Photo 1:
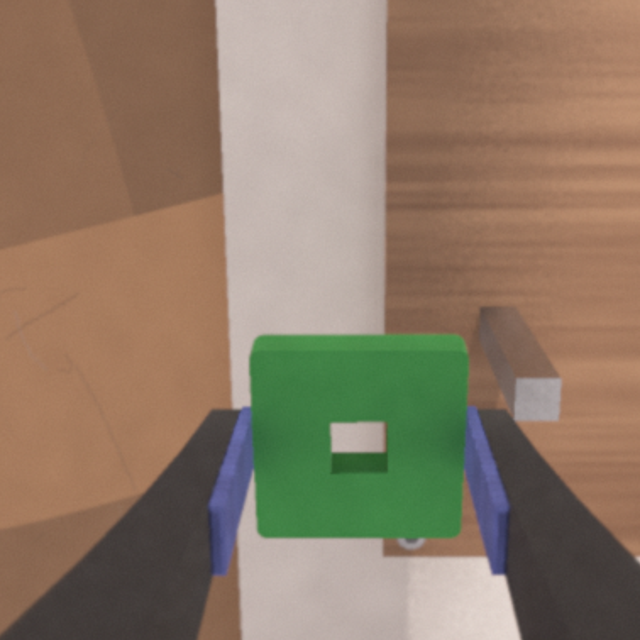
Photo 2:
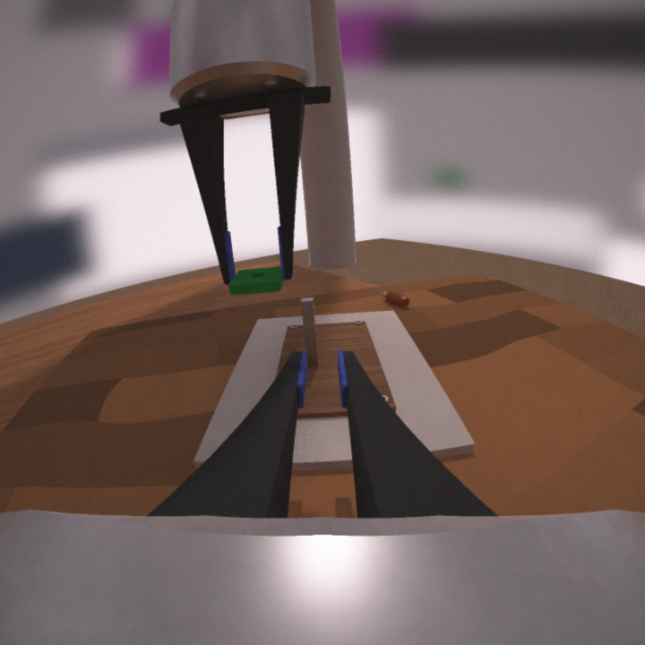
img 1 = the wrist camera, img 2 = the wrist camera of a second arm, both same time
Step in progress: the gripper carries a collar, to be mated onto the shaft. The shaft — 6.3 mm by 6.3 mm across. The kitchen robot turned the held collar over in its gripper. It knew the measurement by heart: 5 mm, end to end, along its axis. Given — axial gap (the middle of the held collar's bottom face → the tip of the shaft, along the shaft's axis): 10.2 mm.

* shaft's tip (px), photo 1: (537, 399)
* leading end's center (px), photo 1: (358, 428)
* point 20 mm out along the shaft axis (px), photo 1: (568, 458)
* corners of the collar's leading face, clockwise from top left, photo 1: (252, 333), (464, 333), (456, 515), (261, 515)
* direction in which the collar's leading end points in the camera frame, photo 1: [0.00, -0.37, 0.93]
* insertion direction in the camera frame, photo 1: [0.00, -0.28, 0.96]
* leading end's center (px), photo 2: (259, 284)
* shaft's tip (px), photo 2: (307, 299)
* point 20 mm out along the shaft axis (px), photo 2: (304, 263)
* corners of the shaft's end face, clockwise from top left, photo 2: (301, 298), (312, 297), (312, 300), (300, 301)
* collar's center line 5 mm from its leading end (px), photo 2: (257, 276)
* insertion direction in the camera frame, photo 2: [0.06, 0.93, 0.36]
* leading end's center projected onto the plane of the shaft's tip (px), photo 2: (261, 302)
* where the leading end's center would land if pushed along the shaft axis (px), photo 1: (358, 400)
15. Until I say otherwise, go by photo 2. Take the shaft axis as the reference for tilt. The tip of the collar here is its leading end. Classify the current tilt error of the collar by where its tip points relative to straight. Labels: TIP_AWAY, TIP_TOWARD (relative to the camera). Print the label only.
TIP_AWAY
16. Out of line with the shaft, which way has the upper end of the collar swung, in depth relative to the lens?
Toward the lens
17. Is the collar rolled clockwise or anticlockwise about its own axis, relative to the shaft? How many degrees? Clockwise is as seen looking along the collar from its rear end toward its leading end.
0 degrees
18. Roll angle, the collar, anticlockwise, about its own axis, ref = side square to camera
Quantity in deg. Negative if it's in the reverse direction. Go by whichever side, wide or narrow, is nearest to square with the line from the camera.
-12
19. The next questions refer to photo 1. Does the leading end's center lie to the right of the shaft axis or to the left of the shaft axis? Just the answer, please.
left
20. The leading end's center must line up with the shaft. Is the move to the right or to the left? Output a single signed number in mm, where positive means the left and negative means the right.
-24.3
